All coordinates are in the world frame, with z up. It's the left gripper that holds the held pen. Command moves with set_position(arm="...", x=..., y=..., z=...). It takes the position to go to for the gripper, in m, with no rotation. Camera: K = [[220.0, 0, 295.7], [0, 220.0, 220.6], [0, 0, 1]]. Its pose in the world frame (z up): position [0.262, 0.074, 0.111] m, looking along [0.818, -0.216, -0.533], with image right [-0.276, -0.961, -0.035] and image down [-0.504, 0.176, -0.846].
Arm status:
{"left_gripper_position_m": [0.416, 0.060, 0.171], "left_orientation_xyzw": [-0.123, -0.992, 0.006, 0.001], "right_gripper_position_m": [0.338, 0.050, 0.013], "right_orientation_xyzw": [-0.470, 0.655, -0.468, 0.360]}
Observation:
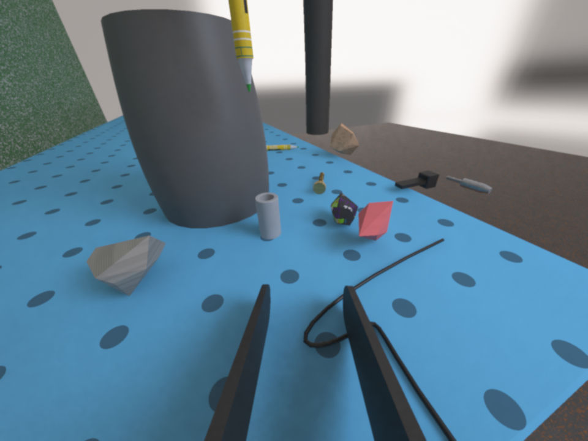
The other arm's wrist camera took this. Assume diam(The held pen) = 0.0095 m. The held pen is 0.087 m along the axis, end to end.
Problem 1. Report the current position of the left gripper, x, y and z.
[0.416, 0.060, 0.171]

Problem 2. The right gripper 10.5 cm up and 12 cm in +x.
set_position(arm="right", x=0.458, y=0.050, z=0.118)
